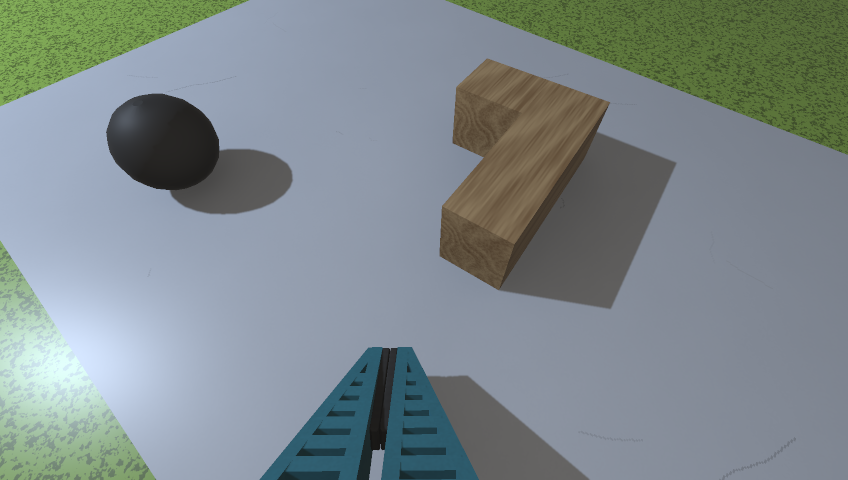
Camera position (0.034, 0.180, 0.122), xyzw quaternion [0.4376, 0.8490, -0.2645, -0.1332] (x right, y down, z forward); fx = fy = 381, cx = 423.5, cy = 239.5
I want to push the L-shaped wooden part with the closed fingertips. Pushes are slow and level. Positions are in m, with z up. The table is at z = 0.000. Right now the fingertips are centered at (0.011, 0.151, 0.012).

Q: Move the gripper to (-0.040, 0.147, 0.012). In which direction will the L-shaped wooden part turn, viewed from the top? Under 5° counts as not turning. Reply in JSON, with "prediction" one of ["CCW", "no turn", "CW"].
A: {"prediction": "no turn"}

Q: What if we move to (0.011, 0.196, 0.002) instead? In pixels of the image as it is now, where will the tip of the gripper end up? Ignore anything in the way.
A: (523, 463)

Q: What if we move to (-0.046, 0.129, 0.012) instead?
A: (438, 197)
